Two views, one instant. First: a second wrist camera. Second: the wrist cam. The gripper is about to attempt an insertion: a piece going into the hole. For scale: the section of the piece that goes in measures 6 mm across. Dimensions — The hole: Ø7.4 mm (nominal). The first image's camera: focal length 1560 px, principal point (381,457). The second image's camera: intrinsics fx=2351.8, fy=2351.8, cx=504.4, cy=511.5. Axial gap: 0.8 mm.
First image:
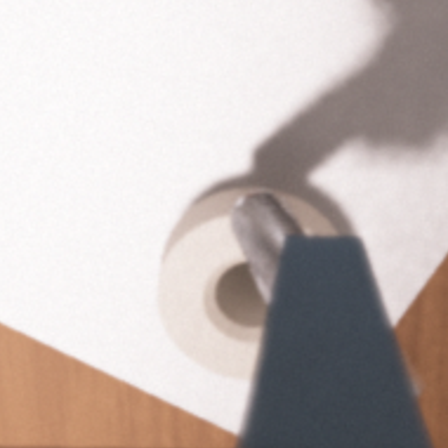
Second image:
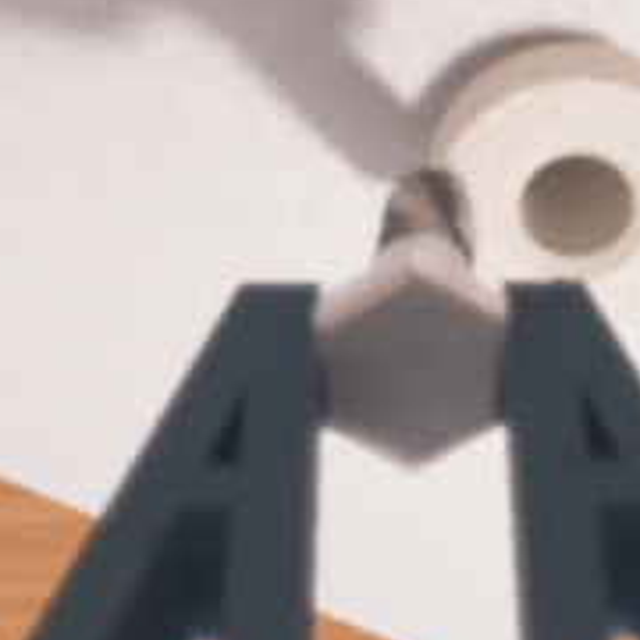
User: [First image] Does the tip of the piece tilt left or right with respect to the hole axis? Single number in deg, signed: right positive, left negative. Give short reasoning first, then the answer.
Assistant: Tip at (260,218)
10 mm back along its center line: (286,266)
If it were straight, that would be at (257,271)
The difference has a component of 29.0 px right
At about 11.61 px/mm, that's 29.0 / 11.61 = 2.5 mm
Its rear end leans asin(2.5 / 10) = 14° that way, so its tip points left
Answer: -14
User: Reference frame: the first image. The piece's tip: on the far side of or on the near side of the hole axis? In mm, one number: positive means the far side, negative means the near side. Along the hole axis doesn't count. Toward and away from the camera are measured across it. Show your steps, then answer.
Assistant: The first image: tip at (260,218), hole at (252,300)
The second image: tip at (430,212), hole at (577,214)
Let g be the gap along the axis, d the offset away from the first image's camera, and s the offset to the right in the first image
s ≈ 0.3 mm
In the first image it looks -7.5 mm out along the axis: 0.5 g + 0.86 d = -7.5
In the second image it looks -9.0 mm across the axis (right is positive): 0.98 d + 0.19 s = -9.0
Solving: g = 0.9 mm, d = -9.2 mm
Answer: -9.2
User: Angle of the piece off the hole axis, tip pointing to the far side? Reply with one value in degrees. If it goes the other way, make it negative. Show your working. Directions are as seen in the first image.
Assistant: Tip at (260,218)
10 mm back along its center line: (286,266)
If it were straight, that would be at (257,271)
The difference has a component of 5.4 px to the near side
At about 10.2 px/mm, that's 5.4 / 10.2 = 0.5 mm
Its rear end leans asin(0.5 / 10) = 3° that way, so its tip points to the far side
Answer: +3
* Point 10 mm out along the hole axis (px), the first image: (249,356)
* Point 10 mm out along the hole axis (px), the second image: (588,296)
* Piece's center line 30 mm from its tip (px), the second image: (412,359)
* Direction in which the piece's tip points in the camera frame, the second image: [0.00, -0.36, 0.93]
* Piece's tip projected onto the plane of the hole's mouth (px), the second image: (430,206)
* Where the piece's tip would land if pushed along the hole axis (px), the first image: (260,214)
